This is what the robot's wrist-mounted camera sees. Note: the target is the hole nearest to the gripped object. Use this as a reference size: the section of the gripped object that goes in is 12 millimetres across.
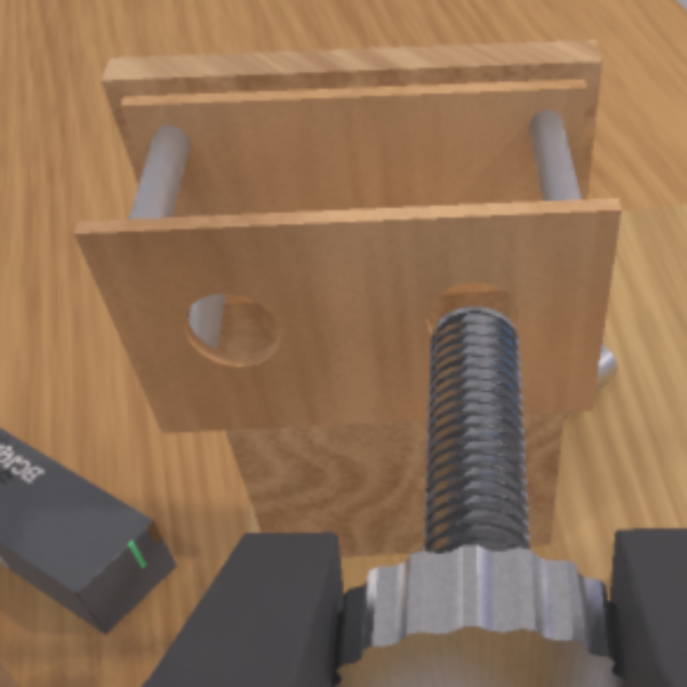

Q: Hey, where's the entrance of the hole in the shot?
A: [472, 320]
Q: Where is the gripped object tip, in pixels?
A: [474, 338]
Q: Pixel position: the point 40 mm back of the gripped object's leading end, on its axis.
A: [477, 598]
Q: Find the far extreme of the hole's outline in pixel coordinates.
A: [476, 354]
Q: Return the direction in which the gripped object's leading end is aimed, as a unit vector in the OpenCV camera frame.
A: [-0.01, -0.82, 0.58]
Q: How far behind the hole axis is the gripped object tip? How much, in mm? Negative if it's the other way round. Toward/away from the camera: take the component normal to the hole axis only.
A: 0.0
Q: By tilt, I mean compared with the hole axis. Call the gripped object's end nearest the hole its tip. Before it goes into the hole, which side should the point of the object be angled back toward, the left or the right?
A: It should be angled back toward the left.
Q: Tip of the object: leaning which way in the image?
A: Right
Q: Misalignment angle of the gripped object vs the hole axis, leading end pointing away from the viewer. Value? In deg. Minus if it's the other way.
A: -1.2
